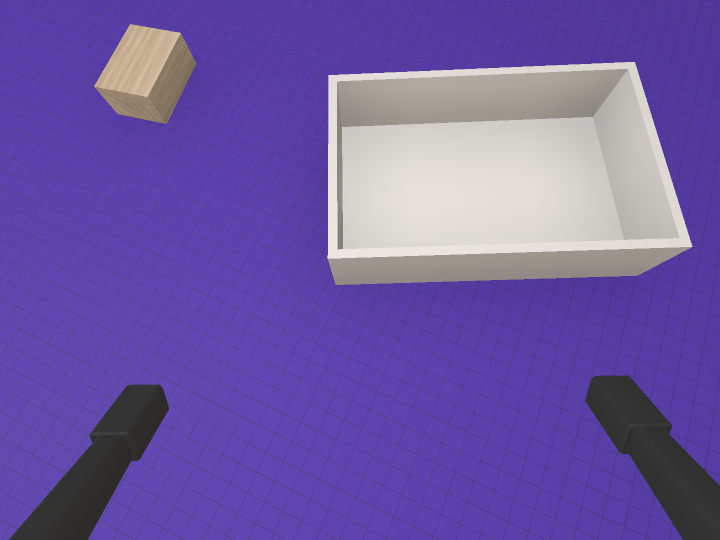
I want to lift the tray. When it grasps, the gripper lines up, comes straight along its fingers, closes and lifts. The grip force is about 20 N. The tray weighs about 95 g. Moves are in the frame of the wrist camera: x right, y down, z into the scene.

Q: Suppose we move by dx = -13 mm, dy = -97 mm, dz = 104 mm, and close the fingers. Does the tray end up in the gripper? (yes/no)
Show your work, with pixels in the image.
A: Open fingertips: [236, 144] and [448, 137]
Their height above the table: 18 mm
Way in: clear.
The fingers overlap it by 29 mm from their tips.
Width at the pads: 4 mm
Once gripped, the pads press on it head-on.
Weight: about 95 g
Center of mass: [479, 181]
The pads can hold that.
Answer: yes

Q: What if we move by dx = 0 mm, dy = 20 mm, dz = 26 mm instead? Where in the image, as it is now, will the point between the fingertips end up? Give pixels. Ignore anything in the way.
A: [371, 431]

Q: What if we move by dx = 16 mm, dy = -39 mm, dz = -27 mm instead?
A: [464, 231]

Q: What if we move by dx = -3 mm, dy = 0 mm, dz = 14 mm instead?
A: [363, 378]

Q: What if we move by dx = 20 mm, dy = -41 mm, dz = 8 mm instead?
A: [445, 235]
